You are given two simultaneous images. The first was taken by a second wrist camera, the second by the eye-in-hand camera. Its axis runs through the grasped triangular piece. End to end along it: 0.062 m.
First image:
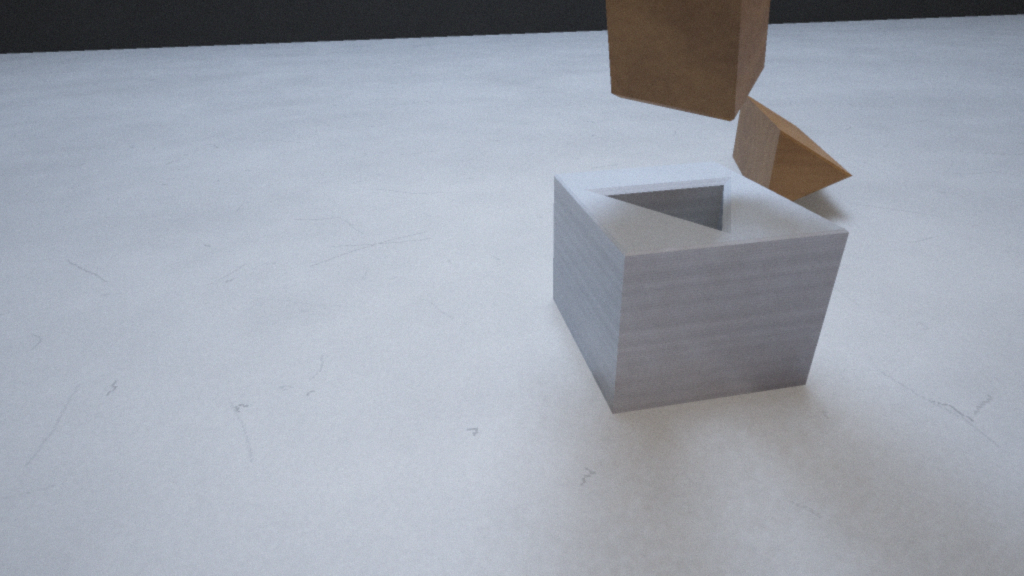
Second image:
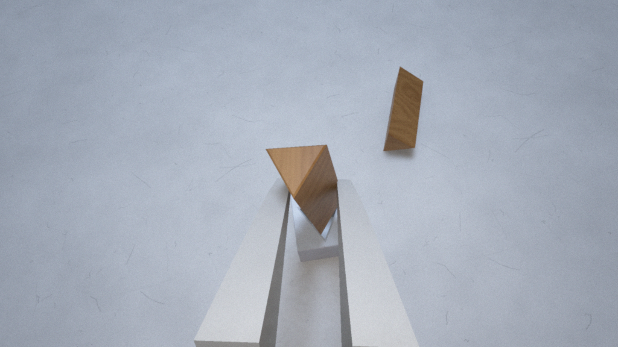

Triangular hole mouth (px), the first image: [679, 197]
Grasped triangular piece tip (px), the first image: [700, 96]
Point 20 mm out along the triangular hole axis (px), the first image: [695, 63]
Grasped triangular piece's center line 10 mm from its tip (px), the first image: [702, 19]
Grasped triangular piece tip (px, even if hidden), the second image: [321, 210]
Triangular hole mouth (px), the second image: [321, 216]
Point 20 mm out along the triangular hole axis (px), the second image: [320, 202]
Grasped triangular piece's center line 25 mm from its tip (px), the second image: [312, 195]
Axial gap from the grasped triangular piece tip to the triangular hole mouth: 15.9 mm
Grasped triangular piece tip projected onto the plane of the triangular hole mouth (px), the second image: [321, 220]
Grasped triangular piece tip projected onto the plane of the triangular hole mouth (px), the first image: [686, 202]
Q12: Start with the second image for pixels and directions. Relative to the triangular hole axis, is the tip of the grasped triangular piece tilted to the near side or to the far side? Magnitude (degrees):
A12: 5° to the far side
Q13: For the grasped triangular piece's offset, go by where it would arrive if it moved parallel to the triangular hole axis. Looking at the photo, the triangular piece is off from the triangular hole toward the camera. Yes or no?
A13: Yes
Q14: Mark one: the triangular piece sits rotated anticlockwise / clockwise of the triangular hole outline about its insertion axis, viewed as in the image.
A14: clockwise
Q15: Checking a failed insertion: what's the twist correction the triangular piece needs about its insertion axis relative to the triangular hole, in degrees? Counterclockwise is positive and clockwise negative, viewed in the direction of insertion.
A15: 10°
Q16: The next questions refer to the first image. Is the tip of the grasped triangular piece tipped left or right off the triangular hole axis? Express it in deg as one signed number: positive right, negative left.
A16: 6
